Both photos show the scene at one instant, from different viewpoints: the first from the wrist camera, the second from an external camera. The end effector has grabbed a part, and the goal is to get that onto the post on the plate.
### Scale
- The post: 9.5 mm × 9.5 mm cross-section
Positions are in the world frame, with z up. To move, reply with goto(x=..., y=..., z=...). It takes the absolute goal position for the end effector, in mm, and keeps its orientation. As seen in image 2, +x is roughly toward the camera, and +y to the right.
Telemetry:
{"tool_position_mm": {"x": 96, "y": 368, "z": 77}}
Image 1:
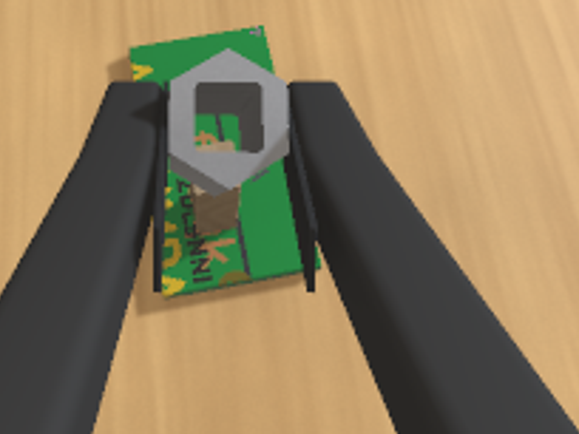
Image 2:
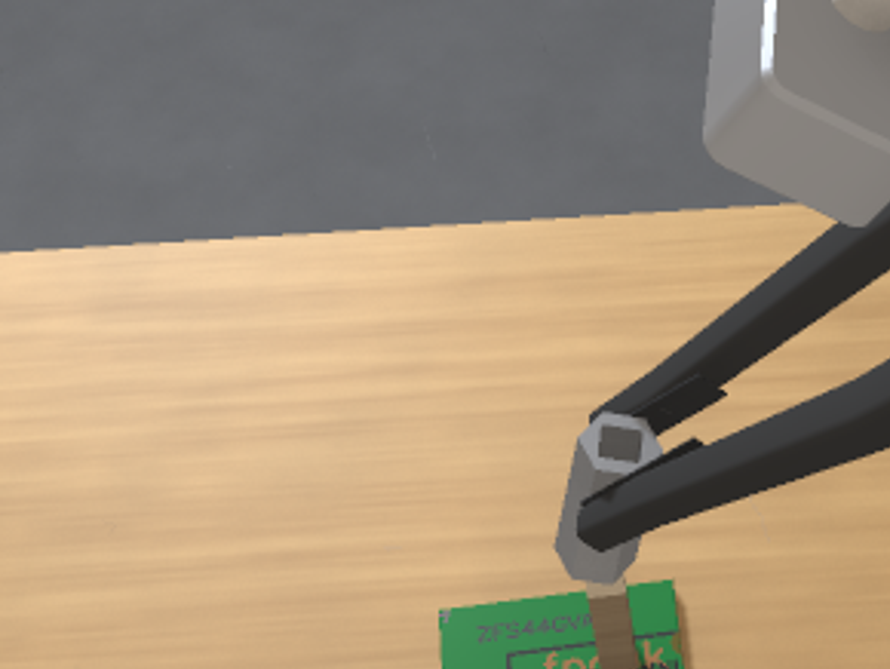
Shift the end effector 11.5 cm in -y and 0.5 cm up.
goto(x=96, y=253, z=82)
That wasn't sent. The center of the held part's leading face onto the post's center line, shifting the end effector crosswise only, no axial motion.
goto(x=96, y=369, z=77)
